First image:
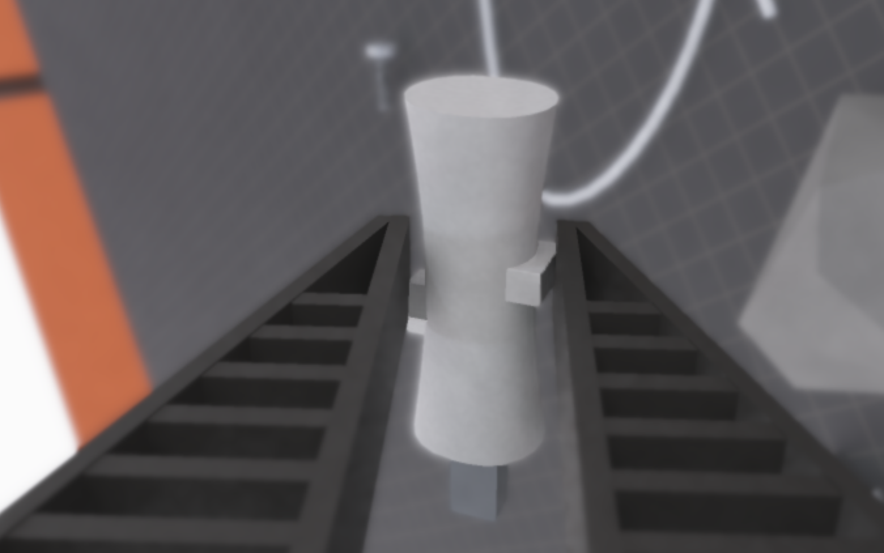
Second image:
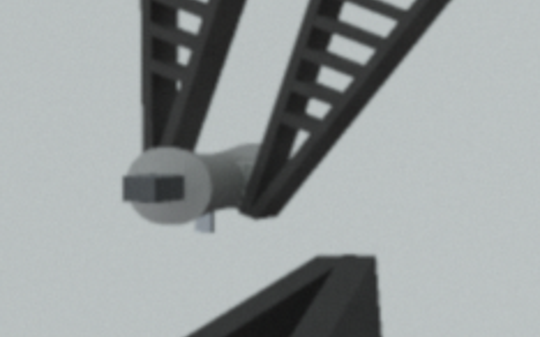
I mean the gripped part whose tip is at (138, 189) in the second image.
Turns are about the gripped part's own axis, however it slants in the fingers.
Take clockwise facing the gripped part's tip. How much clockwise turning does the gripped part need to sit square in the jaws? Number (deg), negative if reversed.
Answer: 19
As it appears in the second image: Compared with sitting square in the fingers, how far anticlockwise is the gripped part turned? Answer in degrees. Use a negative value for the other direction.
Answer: 19
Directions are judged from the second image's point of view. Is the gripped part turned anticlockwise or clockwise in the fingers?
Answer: Anticlockwise
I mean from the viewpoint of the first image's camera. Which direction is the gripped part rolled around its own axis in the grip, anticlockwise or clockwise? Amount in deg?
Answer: Clockwise, 19 degrees
